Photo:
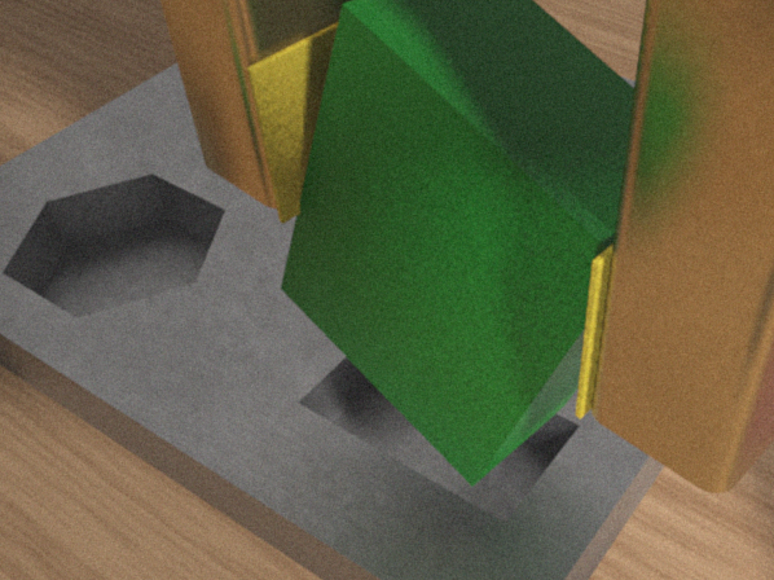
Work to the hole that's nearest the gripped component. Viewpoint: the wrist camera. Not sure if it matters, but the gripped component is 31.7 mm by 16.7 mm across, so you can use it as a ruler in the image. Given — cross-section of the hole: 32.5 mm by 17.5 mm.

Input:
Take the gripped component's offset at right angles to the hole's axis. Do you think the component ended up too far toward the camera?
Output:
Yes
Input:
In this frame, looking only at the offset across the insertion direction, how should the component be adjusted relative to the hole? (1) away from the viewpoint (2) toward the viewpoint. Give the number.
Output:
1
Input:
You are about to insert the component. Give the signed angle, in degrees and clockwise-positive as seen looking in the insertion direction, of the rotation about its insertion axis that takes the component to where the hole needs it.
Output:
-7.4°
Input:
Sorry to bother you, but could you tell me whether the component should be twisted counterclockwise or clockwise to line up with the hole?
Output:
Counterclockwise
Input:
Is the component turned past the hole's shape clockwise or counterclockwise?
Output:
clockwise
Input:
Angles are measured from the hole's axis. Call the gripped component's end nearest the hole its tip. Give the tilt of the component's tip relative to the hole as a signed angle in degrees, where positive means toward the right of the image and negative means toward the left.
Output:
-16.9°
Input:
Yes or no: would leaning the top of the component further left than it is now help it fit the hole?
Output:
yes
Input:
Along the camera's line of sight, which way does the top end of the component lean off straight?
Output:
Toward the camera
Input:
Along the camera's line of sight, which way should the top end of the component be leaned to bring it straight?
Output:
Away from the camera
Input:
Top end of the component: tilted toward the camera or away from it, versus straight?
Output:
Toward
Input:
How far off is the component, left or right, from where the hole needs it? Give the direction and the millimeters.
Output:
1.2 mm left
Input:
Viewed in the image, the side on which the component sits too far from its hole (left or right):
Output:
Left
